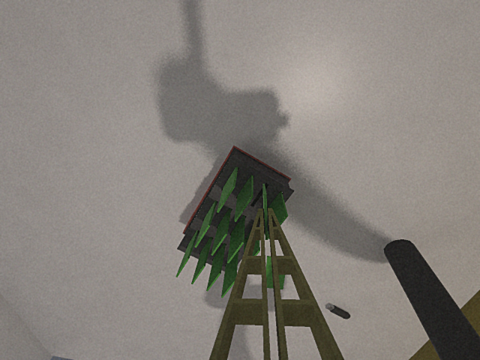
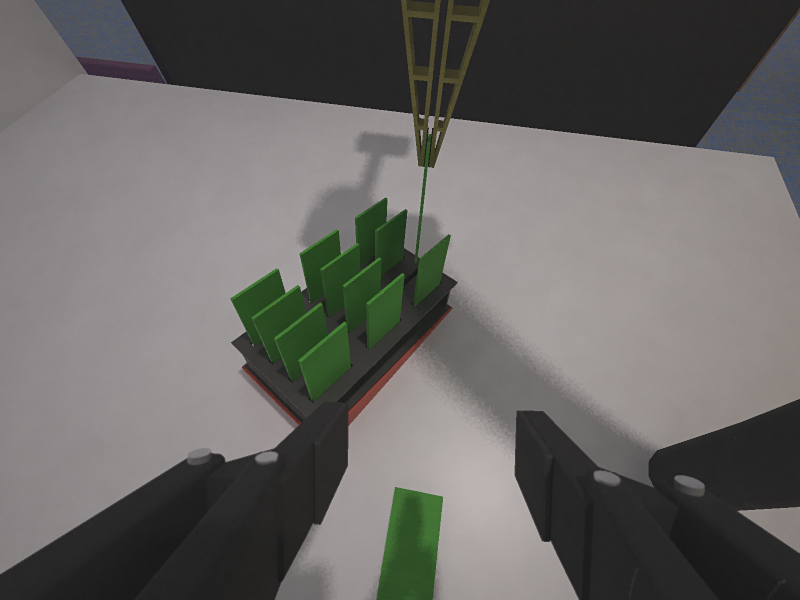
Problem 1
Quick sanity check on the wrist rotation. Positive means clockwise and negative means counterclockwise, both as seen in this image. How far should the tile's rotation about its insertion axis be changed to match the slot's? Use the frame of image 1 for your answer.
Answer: 34°
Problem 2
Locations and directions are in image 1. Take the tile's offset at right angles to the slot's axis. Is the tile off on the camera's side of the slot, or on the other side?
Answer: the camera's side
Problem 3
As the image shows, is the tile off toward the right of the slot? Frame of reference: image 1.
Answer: Yes
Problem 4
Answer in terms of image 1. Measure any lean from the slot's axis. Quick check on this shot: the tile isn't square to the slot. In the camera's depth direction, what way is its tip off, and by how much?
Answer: Away from the camera, 19°
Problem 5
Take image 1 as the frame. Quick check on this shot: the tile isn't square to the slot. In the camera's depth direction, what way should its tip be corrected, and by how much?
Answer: Toward the camera, 19°
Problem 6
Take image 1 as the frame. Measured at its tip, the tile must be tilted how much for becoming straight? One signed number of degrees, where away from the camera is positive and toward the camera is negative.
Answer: -19°
